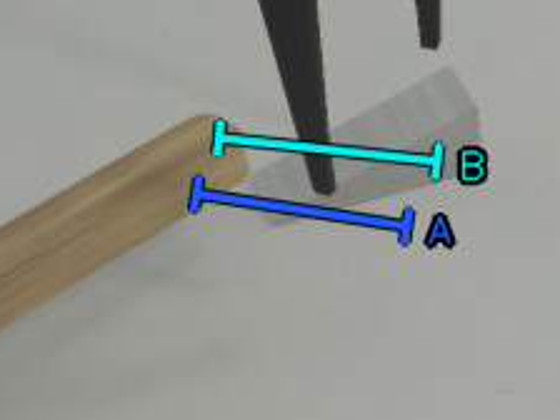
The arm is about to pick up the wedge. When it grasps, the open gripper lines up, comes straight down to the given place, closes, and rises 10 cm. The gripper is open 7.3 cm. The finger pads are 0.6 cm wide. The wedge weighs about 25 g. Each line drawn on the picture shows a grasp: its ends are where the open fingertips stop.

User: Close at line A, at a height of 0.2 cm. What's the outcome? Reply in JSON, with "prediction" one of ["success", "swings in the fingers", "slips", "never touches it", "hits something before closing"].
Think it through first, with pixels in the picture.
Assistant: Open fingertips: (196, 193) and (406, 226)
Way in: clear.
The fingers overlap it by 0.6 cm from their tips.
They meet a corner or a slope.
That's too steep for friction to hold.
Answer: {"prediction": "slips"}
